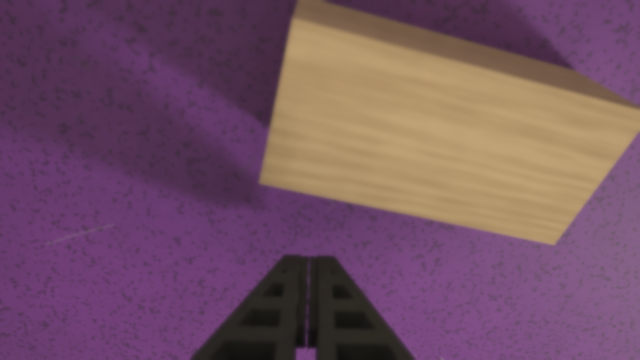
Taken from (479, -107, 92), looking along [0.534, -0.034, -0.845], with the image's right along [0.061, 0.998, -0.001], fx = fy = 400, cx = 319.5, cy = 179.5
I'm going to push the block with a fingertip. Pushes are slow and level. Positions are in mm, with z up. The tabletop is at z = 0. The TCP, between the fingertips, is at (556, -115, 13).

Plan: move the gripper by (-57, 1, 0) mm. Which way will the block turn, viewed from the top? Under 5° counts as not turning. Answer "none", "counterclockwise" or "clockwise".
clockwise

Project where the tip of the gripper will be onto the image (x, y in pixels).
(290, 52)

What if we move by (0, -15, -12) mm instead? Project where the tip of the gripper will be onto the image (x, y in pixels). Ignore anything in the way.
(260, 238)

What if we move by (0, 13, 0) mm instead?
(357, 263)
